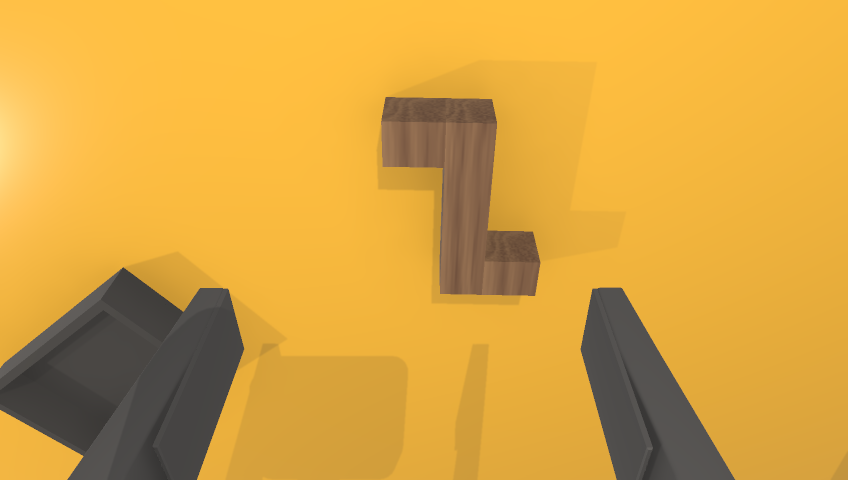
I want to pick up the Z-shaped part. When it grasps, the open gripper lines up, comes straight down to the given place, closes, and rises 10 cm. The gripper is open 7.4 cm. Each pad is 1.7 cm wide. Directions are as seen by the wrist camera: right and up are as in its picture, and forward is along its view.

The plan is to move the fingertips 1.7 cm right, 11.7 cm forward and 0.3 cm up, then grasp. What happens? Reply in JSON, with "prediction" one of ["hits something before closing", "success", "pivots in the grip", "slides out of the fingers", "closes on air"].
{"prediction": "success"}

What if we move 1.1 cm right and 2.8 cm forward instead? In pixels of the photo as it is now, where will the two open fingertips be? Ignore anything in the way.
(313, 304) and (597, 304)

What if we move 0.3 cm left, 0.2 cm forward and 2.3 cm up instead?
(226, 210) and (571, 209)

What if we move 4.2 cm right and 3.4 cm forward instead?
(430, 302) and (705, 302)
